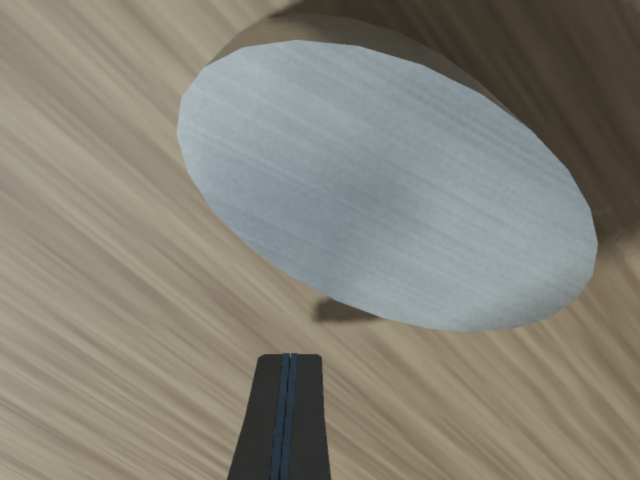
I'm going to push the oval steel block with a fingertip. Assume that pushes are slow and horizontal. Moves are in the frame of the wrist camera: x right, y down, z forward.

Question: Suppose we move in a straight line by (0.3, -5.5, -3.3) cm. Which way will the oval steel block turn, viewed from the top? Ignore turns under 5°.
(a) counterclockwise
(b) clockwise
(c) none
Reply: b

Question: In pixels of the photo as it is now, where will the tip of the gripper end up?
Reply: (298, 103)

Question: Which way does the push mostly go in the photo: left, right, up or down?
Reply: up

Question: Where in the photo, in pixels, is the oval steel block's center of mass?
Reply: (390, 173)

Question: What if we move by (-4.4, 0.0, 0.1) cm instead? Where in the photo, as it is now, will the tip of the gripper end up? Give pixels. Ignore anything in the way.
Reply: (113, 361)
